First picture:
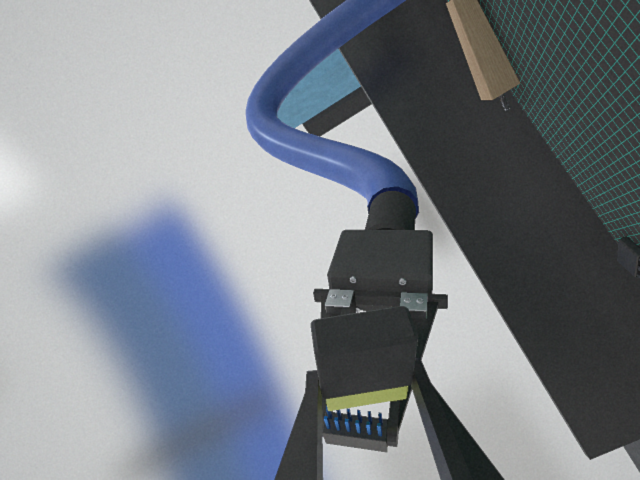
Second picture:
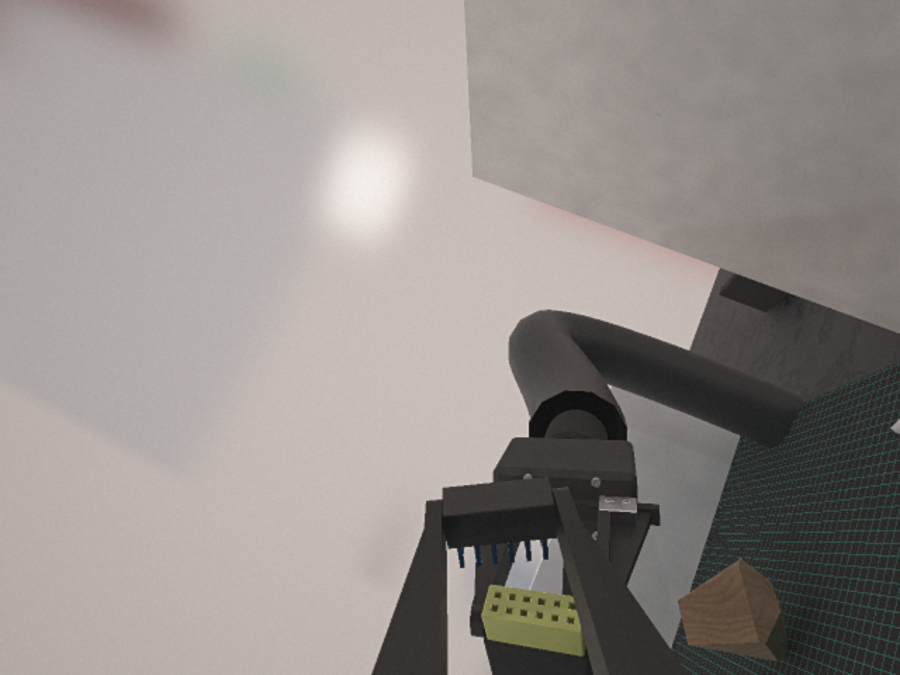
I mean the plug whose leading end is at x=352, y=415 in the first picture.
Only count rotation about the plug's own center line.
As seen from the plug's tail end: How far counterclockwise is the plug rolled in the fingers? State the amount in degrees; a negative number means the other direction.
0
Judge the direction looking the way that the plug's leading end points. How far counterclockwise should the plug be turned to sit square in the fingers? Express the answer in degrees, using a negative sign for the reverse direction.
0
